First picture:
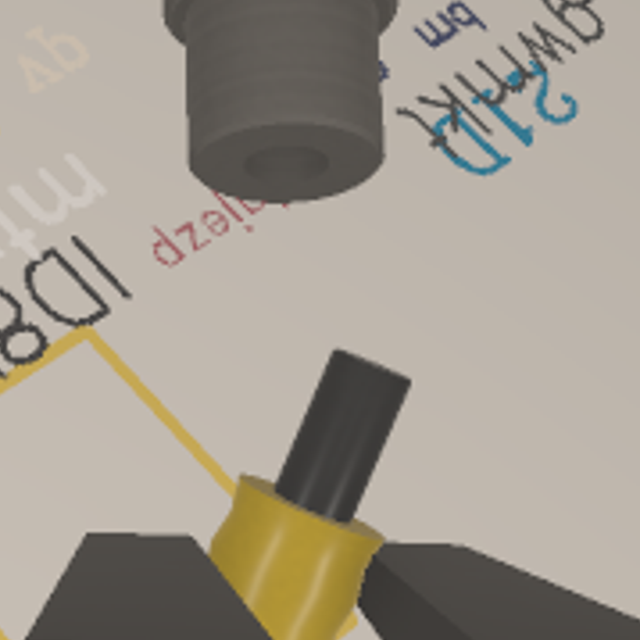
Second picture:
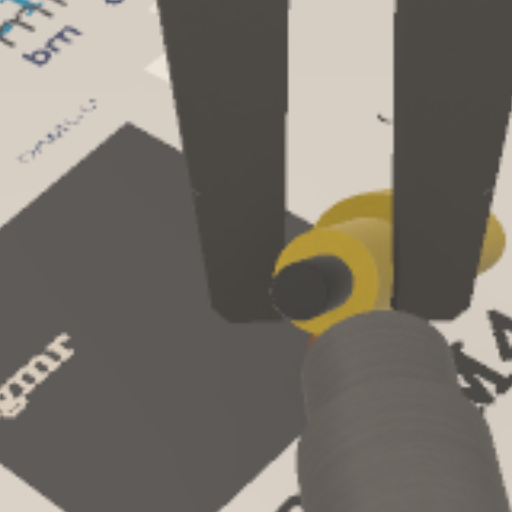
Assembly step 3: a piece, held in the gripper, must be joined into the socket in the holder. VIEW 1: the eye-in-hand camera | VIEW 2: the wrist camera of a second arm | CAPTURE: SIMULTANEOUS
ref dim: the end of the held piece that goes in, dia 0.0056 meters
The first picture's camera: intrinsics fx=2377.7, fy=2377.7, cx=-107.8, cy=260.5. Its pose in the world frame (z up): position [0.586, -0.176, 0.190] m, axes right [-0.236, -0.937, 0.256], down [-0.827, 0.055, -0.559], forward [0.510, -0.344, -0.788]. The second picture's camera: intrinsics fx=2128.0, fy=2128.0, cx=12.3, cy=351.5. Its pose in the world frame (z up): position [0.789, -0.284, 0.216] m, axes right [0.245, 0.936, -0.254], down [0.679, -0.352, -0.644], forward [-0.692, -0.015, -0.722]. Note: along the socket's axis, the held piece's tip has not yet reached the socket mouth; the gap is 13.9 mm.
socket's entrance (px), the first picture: [286, 164]
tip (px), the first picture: [373, 363]
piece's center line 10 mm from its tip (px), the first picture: [314, 500]
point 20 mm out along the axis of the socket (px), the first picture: [297, 440]
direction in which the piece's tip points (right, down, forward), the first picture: [0.38, -0.92, -0.09]
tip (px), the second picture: [299, 292]
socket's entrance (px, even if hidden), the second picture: [377, 369]
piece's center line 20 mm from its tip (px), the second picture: [347, 274]
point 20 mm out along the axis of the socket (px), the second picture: [352, 244]
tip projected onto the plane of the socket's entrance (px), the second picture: [313, 381]
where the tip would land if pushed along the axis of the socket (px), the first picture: [363, 175]
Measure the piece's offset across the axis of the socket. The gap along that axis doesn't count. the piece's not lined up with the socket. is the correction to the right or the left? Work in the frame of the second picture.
to the right
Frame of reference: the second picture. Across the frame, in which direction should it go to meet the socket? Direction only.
right
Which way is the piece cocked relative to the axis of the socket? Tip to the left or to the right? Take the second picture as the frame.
left
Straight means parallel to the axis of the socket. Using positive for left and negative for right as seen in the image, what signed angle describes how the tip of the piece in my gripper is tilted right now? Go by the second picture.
14.1°
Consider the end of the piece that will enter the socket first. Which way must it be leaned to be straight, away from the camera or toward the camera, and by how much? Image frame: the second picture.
Away from the camera, 32.3°
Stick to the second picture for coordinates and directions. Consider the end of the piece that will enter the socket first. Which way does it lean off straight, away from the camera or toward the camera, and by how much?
Toward the camera, 32.3°
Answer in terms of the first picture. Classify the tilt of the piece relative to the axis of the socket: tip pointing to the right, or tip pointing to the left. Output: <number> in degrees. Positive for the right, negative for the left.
25.5
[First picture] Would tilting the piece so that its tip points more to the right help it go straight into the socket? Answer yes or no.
no
